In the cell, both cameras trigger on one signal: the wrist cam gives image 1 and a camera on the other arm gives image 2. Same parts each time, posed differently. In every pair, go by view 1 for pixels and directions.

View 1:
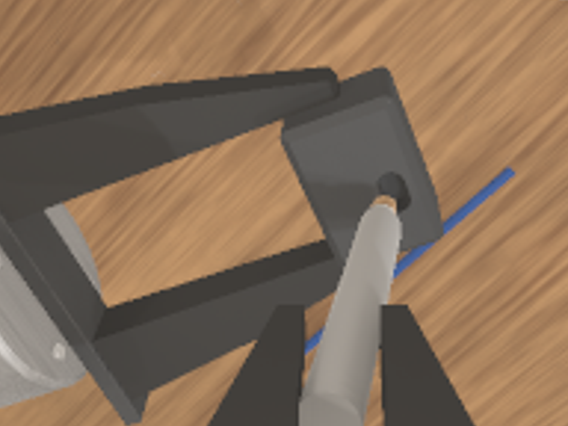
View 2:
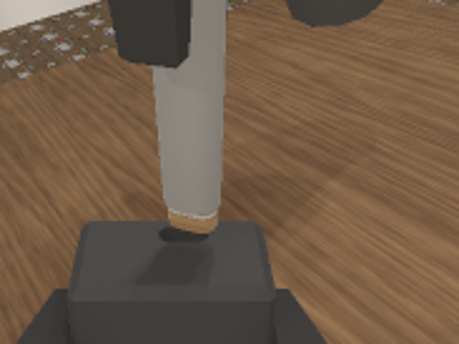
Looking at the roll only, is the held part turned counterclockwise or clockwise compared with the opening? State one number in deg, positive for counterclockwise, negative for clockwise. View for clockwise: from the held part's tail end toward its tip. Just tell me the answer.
-21.6
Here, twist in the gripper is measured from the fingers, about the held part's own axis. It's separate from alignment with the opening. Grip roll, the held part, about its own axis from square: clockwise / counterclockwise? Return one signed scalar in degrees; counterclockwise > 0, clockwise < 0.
0.1
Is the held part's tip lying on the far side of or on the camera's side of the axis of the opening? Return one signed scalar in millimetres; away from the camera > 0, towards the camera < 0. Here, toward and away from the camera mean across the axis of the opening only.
2.9

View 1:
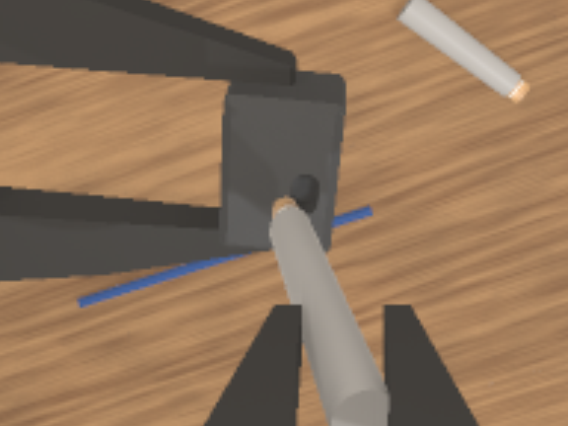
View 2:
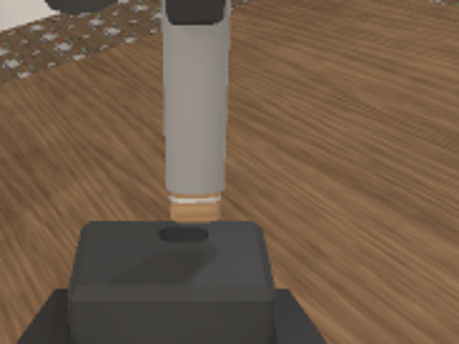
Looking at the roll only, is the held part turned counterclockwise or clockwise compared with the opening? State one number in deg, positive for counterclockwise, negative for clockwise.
5.4
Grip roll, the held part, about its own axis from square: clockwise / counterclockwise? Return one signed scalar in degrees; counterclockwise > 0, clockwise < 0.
-0.2
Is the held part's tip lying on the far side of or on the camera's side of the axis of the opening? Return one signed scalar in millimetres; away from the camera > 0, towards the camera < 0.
2.6

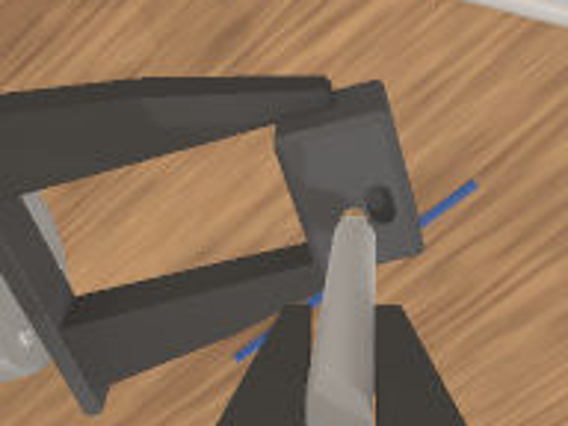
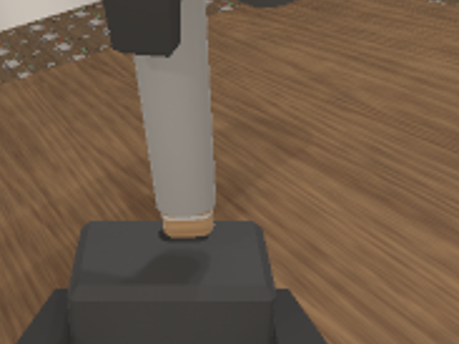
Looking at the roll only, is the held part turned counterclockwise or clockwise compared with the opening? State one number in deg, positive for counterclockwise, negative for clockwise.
-3.1
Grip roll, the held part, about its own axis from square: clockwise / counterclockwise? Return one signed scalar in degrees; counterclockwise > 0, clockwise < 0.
12.6
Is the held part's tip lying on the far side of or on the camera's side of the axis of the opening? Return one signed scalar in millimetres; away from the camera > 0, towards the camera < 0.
2.2

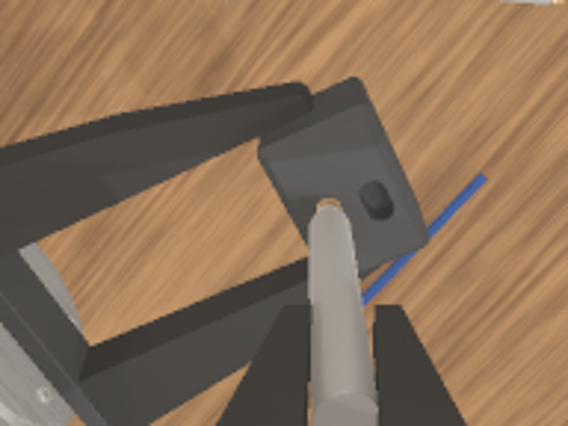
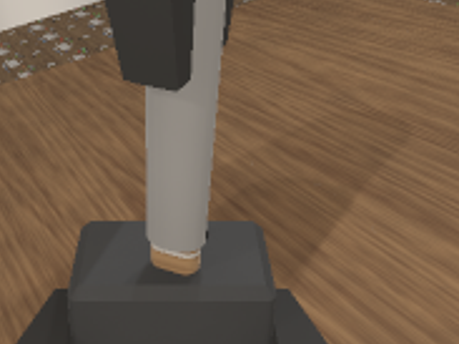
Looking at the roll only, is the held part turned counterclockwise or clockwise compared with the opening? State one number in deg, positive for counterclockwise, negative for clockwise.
-24.6
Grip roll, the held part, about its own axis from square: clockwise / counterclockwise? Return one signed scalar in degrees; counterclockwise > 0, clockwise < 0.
-0.1
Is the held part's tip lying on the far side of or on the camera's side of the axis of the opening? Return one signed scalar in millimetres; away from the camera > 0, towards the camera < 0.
1.3

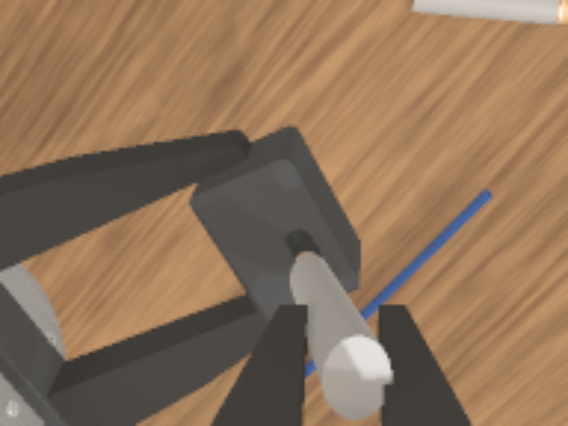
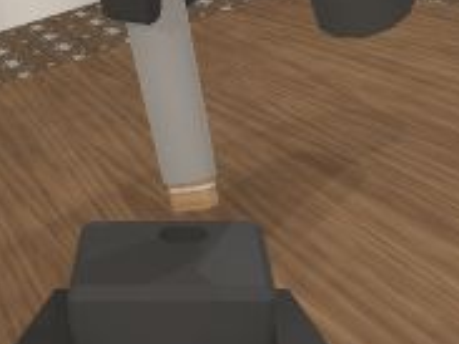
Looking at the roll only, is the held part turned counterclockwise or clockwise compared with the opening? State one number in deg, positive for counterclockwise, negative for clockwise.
-26.3
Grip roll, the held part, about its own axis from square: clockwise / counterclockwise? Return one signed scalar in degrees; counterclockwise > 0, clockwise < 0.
1.3
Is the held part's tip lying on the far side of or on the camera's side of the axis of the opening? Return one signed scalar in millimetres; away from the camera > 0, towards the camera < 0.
2.3

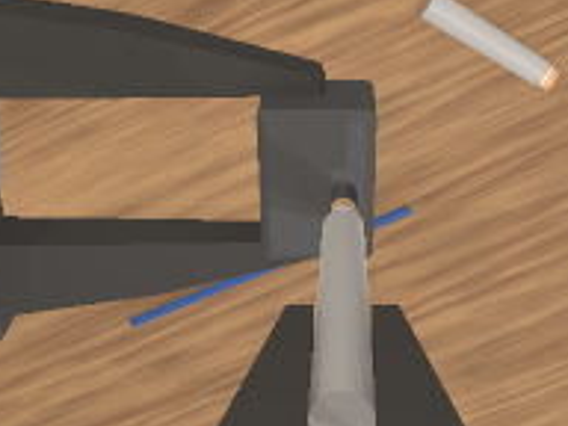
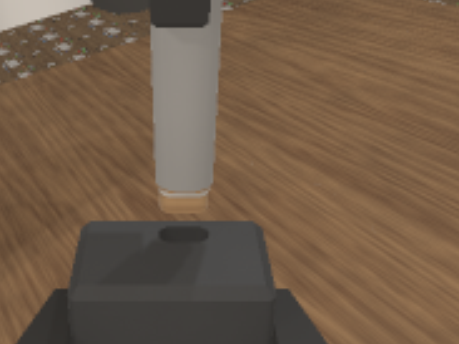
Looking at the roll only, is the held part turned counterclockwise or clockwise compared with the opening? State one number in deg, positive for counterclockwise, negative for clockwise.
0.0
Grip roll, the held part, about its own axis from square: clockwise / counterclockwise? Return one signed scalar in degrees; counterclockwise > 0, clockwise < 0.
0.0
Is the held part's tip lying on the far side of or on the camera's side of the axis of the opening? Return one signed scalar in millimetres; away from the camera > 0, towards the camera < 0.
0.0
